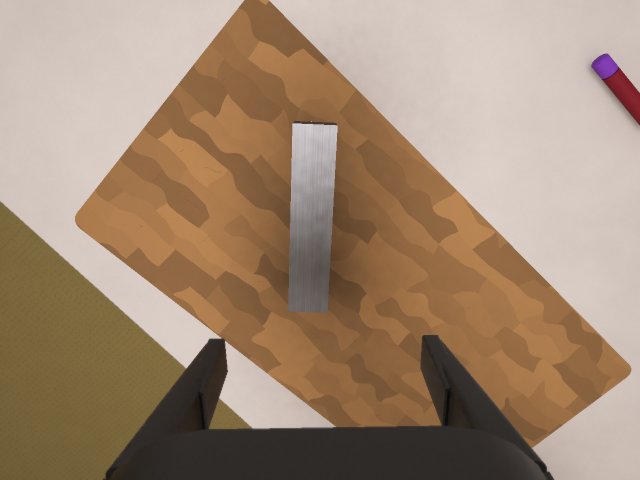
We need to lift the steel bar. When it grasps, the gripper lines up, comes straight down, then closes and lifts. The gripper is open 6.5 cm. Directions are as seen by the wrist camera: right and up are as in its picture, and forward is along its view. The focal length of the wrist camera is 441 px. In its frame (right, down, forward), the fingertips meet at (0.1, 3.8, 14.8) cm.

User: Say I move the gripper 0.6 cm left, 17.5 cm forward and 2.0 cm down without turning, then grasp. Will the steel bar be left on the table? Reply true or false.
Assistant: true

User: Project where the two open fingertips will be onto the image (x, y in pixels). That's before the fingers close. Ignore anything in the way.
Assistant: (268, 319) and (357, 318)

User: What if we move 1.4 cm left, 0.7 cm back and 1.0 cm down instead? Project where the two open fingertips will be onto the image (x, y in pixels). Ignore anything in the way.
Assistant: (177, 390) and (380, 387)

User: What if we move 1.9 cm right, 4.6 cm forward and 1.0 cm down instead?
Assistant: (291, 350) and (439, 348)
